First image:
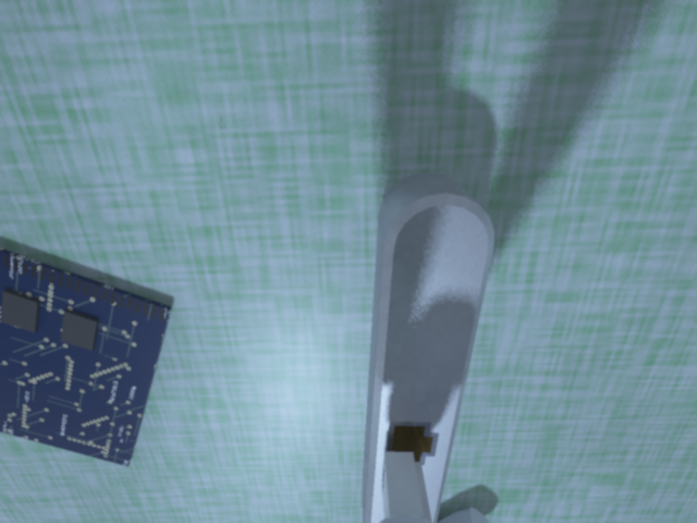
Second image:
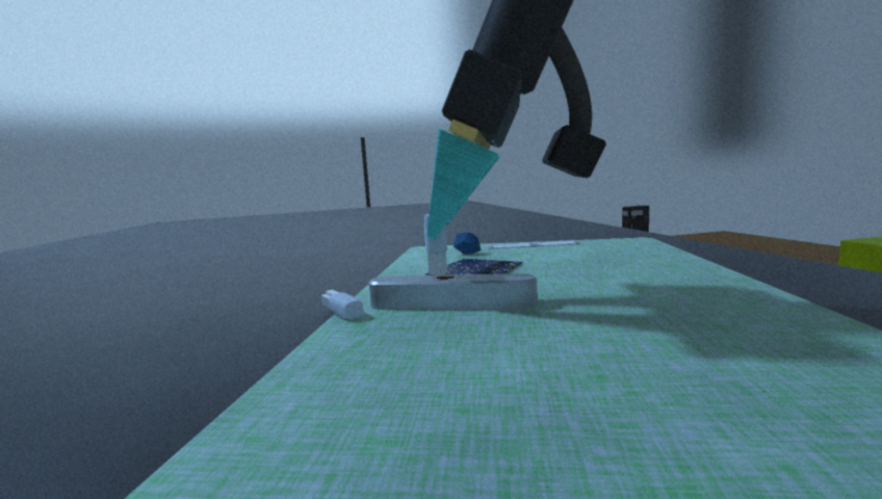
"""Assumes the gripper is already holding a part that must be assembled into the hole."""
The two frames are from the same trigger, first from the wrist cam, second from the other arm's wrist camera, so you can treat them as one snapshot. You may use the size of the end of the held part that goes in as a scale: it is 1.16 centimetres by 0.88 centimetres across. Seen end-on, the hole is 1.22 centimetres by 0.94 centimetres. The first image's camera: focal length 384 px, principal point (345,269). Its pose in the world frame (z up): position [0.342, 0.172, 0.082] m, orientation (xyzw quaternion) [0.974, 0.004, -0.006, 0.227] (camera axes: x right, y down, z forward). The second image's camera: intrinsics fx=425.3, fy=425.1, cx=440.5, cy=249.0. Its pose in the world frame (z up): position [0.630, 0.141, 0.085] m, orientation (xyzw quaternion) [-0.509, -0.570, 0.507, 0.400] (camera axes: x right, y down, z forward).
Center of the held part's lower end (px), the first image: (396,468)
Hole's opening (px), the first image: (407,444)
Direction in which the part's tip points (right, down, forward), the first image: [0.01, -0.44, 0.90]
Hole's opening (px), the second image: (445,277)
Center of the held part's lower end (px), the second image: (438,273)
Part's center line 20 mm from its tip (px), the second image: (436,243)
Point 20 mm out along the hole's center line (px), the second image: (443,248)
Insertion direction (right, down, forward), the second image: [0.06, 0.98, 0.17]
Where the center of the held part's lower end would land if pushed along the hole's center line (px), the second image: (438,276)
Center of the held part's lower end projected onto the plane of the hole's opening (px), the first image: (395,458)

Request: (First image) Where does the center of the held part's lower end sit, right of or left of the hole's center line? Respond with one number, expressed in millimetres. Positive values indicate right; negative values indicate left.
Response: -3

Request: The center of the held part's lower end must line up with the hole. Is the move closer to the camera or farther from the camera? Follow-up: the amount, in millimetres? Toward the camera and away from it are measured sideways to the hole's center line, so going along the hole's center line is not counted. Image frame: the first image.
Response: Closer, 5 mm

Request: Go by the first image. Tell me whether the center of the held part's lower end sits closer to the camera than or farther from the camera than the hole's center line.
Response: Farther
